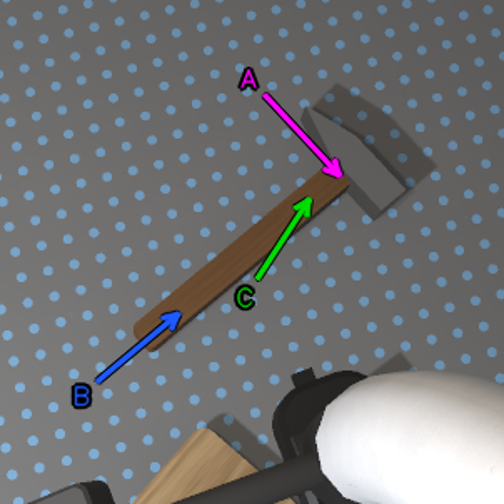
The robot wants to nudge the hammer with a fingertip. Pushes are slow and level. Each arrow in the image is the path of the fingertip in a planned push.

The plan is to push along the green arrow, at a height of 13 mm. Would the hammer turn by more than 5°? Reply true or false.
true
